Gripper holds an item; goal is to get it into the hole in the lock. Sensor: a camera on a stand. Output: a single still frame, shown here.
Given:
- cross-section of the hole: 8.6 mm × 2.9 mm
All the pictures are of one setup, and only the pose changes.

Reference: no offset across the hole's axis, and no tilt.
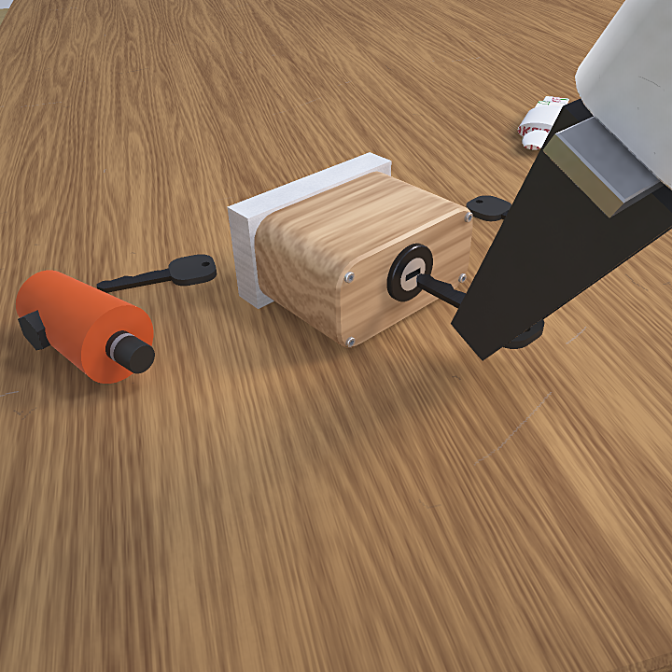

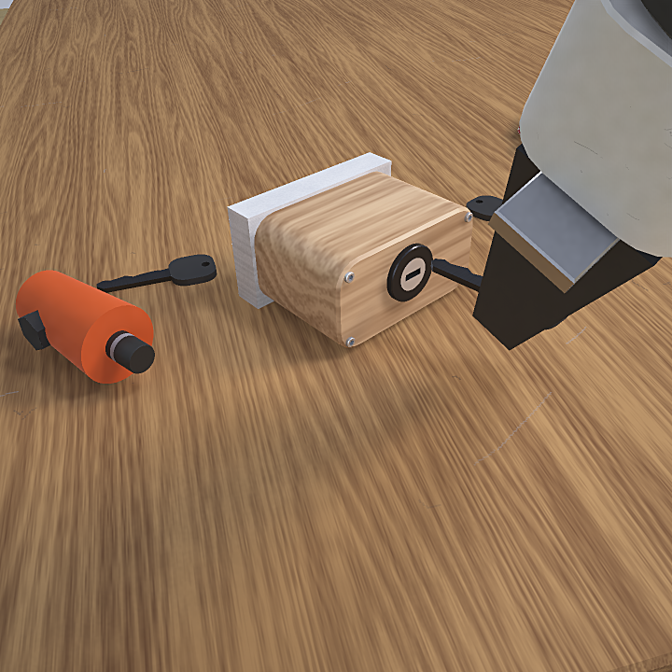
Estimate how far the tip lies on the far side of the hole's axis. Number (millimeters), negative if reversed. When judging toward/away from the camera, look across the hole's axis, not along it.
-6.2

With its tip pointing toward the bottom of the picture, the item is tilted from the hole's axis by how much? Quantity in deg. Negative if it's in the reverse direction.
2

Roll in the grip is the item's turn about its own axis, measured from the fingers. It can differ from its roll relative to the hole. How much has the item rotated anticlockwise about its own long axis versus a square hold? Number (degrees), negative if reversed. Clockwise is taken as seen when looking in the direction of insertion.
-22
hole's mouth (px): (413, 274)

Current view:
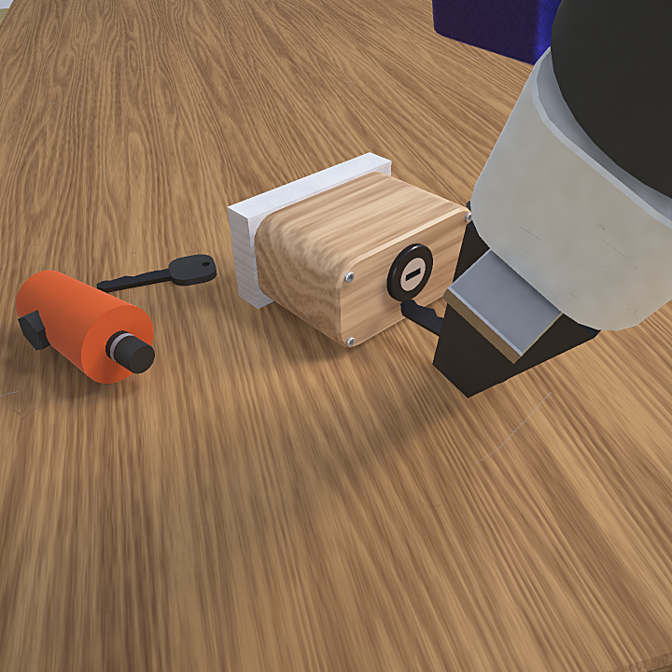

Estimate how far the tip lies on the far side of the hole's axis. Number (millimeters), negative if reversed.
-0.2

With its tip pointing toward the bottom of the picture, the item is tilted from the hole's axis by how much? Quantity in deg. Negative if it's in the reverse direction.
0

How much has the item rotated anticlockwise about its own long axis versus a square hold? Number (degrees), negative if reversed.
5
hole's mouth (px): (413, 274)

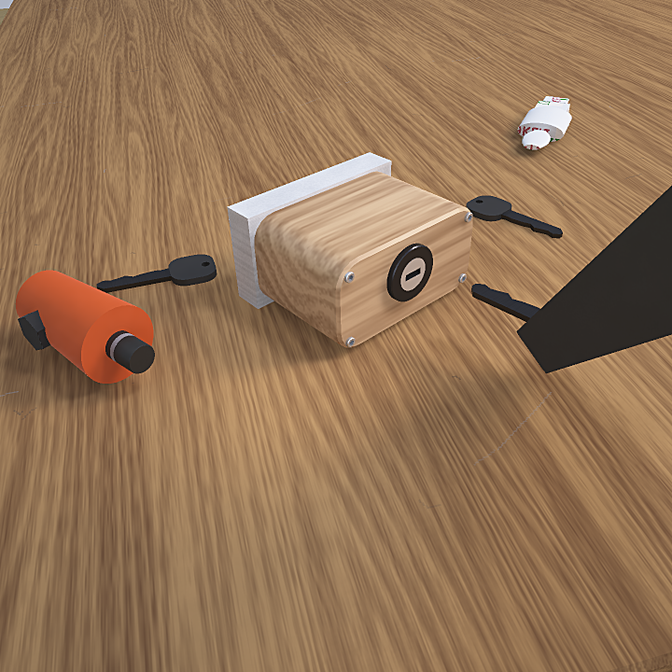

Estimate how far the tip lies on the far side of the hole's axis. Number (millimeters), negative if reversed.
8.4

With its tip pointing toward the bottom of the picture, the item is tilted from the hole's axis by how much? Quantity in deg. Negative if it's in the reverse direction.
2

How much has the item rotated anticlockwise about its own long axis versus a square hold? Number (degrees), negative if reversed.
0
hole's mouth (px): (413, 274)

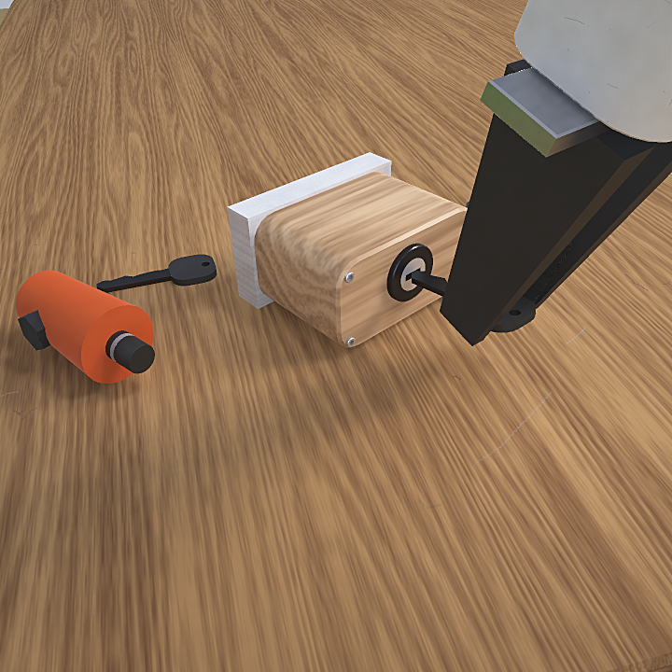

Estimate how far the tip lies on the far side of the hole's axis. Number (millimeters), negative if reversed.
-0.1

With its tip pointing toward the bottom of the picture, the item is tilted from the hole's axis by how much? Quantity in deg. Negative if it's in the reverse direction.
4

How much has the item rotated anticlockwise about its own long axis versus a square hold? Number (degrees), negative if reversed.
0
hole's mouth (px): (413, 274)
